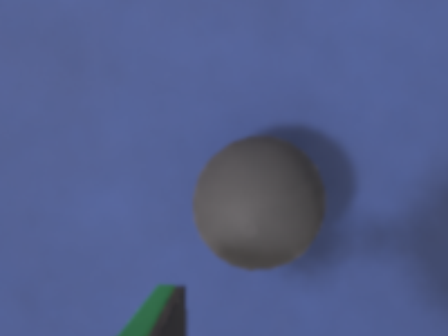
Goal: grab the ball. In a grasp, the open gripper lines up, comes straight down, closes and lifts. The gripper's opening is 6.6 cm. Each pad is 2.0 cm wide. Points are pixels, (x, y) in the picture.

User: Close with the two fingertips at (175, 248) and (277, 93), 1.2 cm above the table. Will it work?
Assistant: Yes
